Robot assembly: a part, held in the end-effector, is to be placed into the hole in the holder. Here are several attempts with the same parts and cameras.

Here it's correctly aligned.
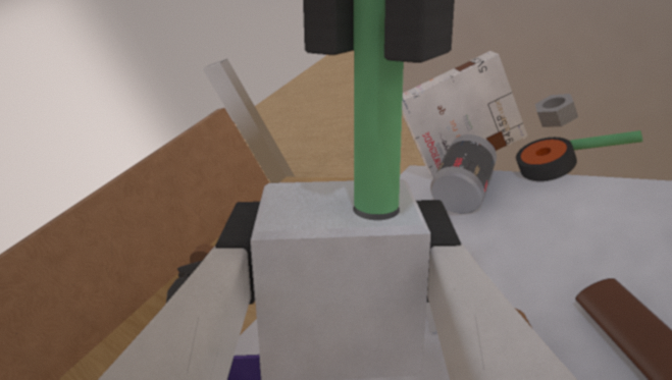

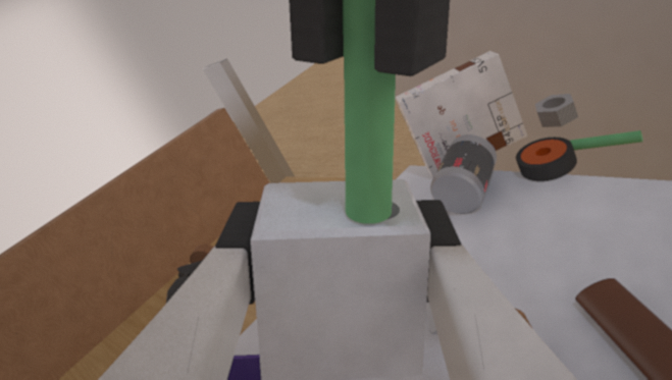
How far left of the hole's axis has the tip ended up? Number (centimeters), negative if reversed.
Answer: 0.16
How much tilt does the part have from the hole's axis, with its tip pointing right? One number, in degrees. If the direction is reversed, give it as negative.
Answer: 0
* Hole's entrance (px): (376, 209)
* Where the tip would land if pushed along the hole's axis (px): (368, 214)
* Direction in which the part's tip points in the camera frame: [0.01, 0.93, 0.37]

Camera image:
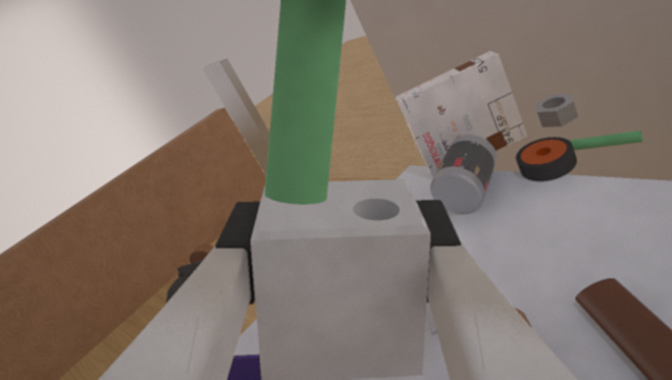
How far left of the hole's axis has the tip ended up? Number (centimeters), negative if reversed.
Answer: 1.35
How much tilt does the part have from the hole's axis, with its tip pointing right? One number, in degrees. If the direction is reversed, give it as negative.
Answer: -6
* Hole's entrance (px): (376, 209)
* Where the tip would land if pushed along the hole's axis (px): (299, 278)
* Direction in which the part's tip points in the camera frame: [-0.10, 0.99, 0.10]

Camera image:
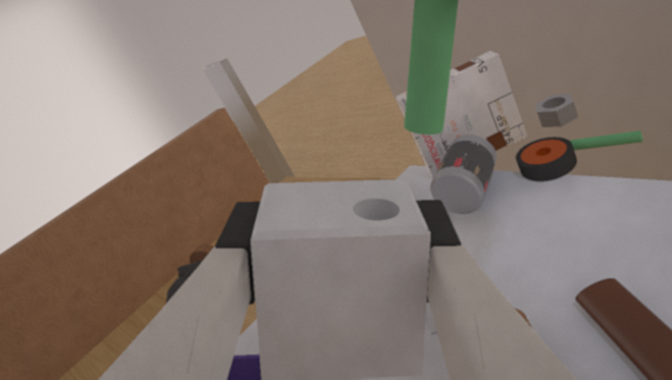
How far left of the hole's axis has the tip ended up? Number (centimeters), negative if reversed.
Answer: -0.95
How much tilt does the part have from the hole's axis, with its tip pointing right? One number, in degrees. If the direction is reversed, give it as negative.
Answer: -3
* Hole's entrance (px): (376, 209)
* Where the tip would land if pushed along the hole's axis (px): (421, 173)
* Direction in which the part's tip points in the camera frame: [-0.04, 0.94, 0.35]

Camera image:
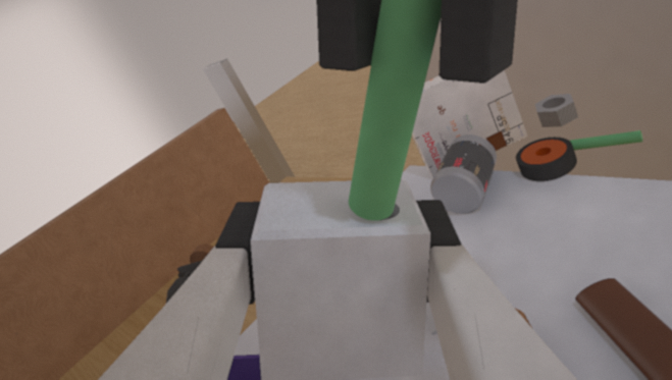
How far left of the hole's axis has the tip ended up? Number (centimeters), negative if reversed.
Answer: 0.11
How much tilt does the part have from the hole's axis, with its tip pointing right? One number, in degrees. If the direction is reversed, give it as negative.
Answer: -8
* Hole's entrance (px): (376, 209)
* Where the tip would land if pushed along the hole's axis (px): (370, 213)
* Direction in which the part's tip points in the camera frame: [-0.12, 0.82, 0.56]

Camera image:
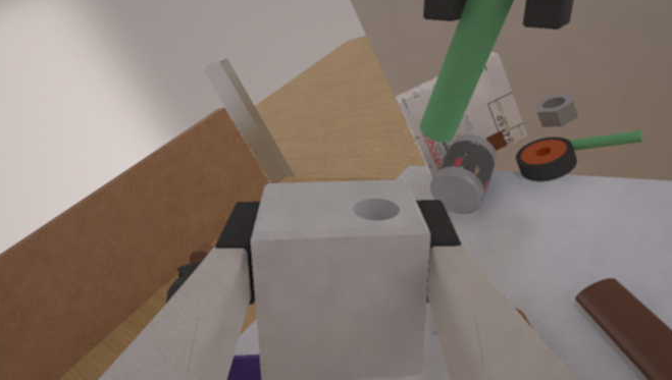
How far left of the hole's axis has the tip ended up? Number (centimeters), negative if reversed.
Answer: -1.27
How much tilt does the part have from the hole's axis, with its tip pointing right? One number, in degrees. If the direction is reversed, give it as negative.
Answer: -15
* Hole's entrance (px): (376, 209)
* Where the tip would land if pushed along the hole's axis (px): (435, 159)
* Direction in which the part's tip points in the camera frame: [-0.21, 0.80, 0.57]

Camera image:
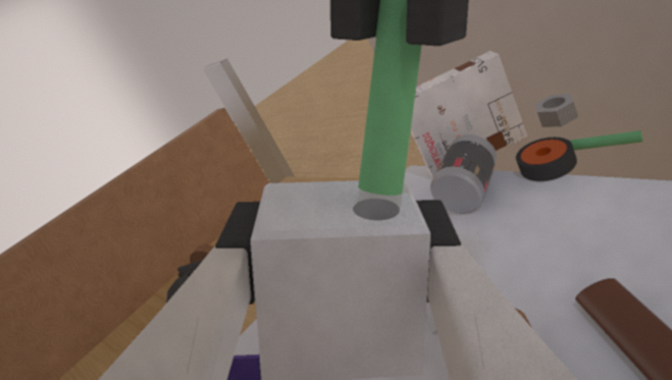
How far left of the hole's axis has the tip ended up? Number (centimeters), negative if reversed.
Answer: -0.07
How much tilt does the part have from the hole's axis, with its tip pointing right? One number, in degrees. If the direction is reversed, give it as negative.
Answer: -6
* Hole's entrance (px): (376, 209)
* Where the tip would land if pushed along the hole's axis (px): (379, 205)
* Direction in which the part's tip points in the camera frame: [-0.12, 0.99, 0.10]

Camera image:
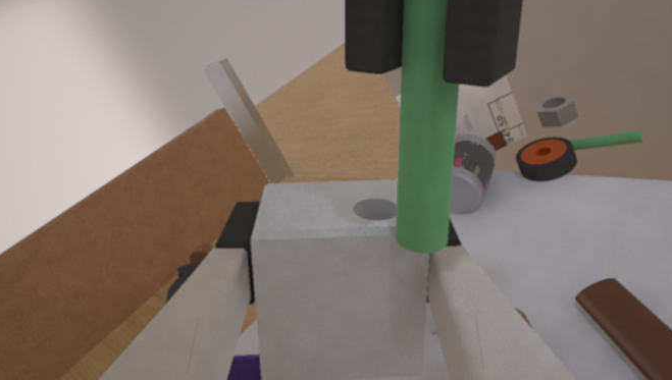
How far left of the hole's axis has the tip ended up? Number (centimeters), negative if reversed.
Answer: -0.86
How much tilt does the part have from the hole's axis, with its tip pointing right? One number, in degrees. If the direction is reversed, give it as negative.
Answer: 0
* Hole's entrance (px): (376, 209)
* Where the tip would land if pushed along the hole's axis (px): (421, 239)
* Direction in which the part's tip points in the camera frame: [0.00, 0.95, 0.31]
